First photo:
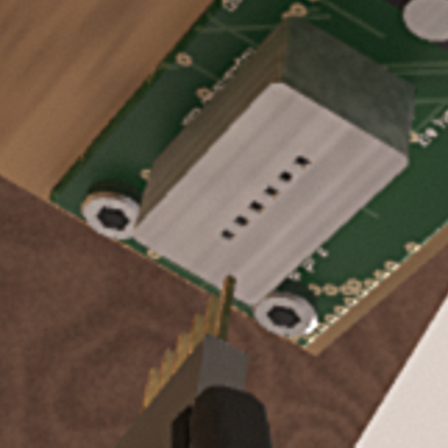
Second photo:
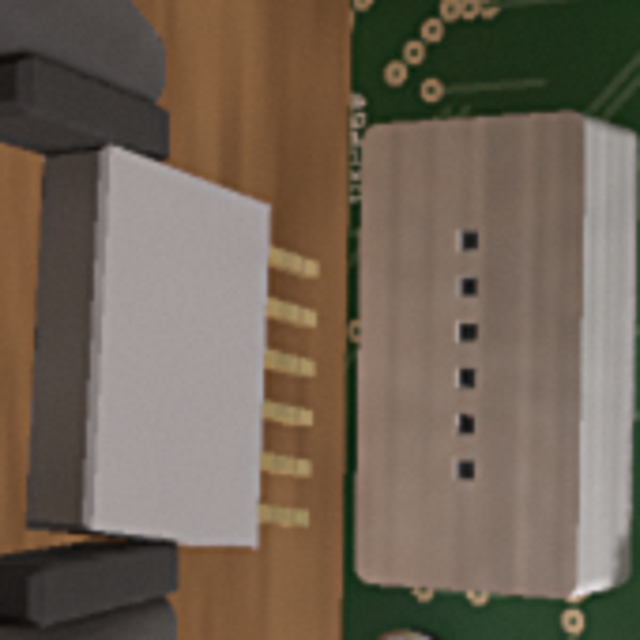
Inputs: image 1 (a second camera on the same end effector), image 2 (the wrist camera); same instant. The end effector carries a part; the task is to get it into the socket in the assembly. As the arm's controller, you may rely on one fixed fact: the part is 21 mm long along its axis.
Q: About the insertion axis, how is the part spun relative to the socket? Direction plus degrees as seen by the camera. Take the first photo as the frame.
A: CCW 2°
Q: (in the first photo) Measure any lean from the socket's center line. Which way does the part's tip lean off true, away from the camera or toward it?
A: Away
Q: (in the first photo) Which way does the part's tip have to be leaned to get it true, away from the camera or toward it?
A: Toward
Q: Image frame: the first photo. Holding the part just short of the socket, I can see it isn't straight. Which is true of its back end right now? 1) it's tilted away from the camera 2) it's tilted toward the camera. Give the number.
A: 2
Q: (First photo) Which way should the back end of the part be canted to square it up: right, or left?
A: It should be canted left.
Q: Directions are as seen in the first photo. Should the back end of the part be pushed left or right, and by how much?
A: Left, 2°
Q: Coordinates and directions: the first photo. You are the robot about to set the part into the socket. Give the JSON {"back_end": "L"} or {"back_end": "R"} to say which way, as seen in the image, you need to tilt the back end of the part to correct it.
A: {"back_end": "L"}
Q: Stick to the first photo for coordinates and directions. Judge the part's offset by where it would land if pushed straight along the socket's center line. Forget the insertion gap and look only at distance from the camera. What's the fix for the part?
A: Move it toward the camera.
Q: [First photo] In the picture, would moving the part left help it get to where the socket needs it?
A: No
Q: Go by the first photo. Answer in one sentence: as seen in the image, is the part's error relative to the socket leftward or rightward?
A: Its error is leftward.
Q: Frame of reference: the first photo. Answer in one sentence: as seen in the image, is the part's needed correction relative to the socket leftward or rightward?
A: Its needed correction is rightward.
